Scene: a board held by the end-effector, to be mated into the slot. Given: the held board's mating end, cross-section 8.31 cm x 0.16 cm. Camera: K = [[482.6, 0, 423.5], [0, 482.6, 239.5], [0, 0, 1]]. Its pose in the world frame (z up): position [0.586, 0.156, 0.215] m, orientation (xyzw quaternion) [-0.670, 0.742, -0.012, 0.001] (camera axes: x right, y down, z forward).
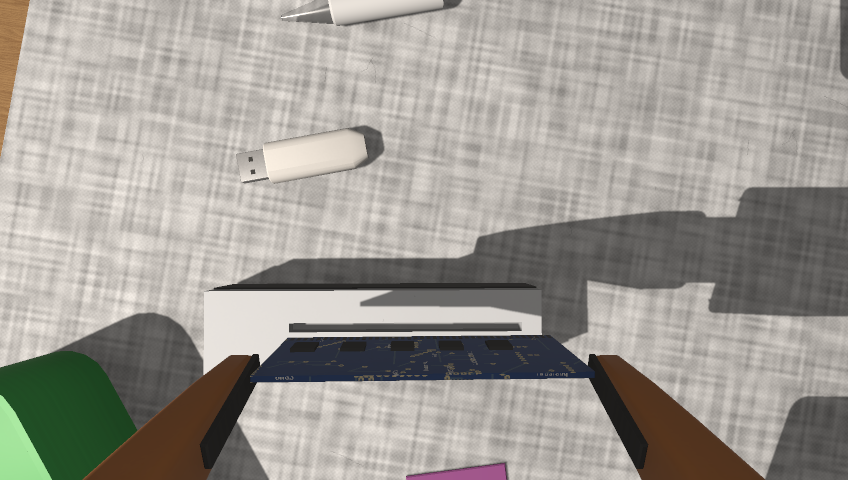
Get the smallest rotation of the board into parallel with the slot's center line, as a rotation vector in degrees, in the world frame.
[-1, 4, 0]

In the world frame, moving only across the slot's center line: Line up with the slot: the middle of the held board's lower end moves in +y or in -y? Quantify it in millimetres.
+y, 5.1 mm

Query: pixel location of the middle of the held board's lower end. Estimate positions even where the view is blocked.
(420, 338)

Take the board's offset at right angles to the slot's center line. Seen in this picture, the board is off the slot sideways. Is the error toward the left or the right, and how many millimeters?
Toward the right, 5.1 mm

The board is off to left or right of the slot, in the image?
Right

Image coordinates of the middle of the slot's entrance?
(405, 327)

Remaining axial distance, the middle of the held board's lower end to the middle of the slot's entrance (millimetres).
Can't tell exactly when looking along the axis: probably 13 to 32 mm. A look from the side would settle it.

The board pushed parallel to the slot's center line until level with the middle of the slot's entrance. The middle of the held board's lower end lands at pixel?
(419, 327)

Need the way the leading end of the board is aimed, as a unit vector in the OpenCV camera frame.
[-0.04, -0.05, 1.00]

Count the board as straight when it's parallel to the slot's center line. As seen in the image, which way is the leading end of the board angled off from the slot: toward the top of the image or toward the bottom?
top

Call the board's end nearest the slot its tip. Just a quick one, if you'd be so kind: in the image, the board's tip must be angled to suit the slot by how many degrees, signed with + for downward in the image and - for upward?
+4°

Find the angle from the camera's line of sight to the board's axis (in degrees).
14 degrees

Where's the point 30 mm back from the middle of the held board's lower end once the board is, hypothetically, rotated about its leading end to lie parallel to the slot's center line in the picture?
(421, 360)

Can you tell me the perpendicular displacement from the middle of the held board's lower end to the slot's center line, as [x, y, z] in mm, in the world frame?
[0.5, 5.1, 0.0]
